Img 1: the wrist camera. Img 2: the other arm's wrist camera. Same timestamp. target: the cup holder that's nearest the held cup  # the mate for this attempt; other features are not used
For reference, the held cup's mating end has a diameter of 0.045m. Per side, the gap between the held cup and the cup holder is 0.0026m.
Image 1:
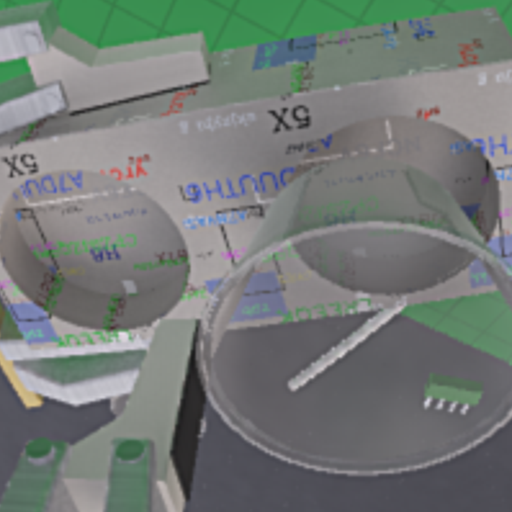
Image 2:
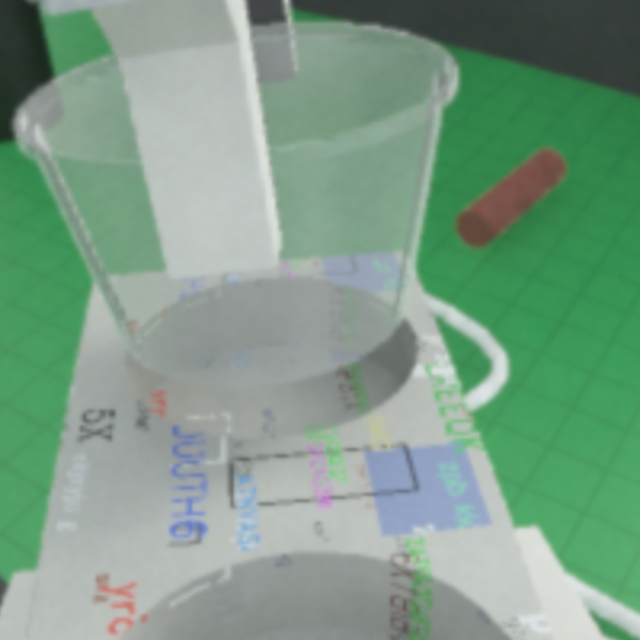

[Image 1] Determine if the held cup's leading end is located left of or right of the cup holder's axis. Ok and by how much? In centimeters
0.7 cm left
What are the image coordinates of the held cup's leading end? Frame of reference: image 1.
[363, 249]
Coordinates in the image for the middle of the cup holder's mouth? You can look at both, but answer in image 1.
[392, 212]
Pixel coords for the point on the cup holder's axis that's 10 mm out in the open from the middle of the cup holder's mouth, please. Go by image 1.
[396, 239]
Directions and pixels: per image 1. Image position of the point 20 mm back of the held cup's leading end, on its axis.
[367, 308]
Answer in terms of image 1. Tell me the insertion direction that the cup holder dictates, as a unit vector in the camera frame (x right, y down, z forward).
[-0.06, -0.51, 0.86]
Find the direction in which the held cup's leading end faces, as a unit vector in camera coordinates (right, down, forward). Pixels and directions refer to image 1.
[-0.05, -0.47, 0.88]
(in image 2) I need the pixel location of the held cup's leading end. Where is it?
[263, 303]
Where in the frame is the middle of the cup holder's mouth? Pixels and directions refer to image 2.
[270, 347]
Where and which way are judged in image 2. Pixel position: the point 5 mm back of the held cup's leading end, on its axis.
[259, 275]
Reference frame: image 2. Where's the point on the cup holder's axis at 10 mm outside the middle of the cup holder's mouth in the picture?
[266, 296]
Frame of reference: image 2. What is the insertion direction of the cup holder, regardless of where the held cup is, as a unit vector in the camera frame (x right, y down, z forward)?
[0.06, 0.84, 0.54]
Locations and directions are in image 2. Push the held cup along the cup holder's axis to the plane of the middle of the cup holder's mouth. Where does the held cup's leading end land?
[268, 371]
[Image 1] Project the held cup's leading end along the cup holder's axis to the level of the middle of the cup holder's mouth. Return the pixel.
[361, 215]
